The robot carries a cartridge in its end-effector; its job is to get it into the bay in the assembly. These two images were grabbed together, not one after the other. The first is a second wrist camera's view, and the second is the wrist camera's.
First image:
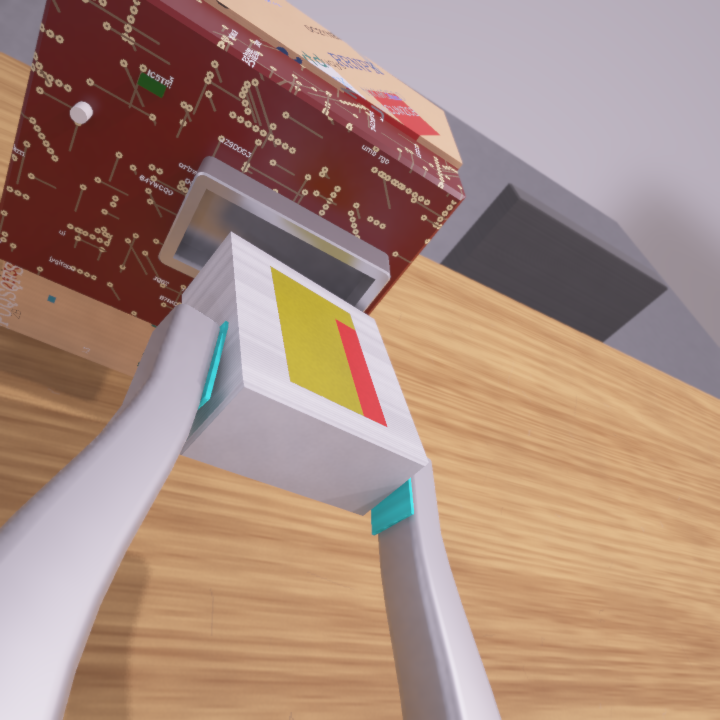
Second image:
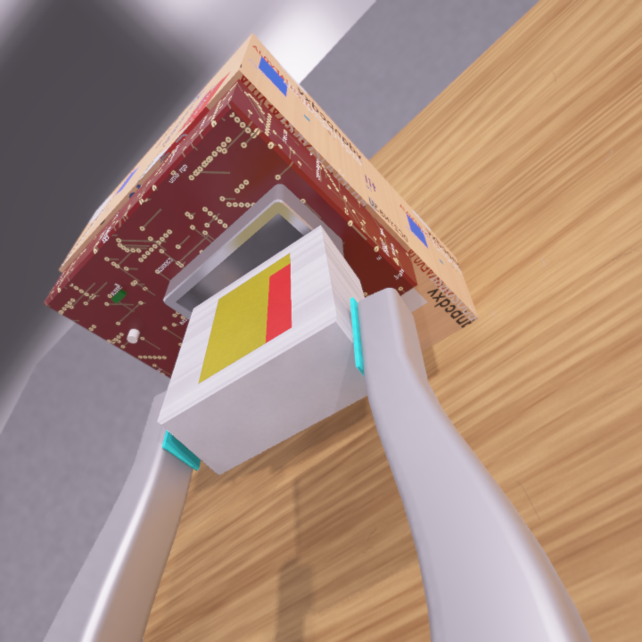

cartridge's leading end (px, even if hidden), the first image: (283, 306)
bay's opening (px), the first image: (275, 268)
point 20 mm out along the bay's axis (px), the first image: (265, 325)
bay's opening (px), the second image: (250, 281)
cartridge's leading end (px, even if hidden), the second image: (275, 293)
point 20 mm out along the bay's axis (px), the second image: (242, 334)
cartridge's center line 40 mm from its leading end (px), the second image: (272, 392)
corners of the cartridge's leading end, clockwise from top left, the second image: (197, 307), (319, 227), (355, 278), (237, 350)
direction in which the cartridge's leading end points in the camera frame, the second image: [-0.05, -0.51, 0.86]
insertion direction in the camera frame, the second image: [0.00, -0.66, 0.75]
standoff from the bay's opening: 4.6 mm
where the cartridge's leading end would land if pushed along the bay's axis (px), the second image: (276, 282)
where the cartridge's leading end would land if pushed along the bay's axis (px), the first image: (285, 294)

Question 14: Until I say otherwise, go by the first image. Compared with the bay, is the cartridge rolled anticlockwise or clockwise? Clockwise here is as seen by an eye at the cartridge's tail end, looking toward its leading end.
clockwise

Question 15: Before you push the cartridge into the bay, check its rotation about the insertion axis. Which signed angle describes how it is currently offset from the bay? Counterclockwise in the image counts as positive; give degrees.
-10°

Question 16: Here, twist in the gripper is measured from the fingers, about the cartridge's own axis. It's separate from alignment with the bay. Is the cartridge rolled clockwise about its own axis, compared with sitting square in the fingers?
no

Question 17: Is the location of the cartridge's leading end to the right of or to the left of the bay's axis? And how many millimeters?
right, 3.0 mm

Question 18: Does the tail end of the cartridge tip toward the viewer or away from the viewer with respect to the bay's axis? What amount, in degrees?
toward, 3 deg

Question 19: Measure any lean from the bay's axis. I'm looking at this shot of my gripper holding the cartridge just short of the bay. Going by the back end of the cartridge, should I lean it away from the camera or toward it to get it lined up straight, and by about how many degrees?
Away from the camera, 3°

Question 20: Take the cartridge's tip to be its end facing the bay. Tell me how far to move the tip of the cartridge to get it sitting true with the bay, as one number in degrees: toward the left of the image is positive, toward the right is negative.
-11°

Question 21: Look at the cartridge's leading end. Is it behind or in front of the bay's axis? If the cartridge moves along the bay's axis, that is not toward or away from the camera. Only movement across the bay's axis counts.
behind

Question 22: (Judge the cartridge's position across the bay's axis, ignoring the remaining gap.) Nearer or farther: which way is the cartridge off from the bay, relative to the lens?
Farther

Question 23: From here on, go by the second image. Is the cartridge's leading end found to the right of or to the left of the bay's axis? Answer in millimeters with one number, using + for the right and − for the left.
6.9

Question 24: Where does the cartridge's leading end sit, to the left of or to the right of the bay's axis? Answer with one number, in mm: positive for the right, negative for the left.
6.9

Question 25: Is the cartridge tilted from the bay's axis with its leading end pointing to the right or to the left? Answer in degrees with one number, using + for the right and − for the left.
-1

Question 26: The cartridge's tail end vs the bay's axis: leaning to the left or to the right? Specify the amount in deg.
right, 1 deg
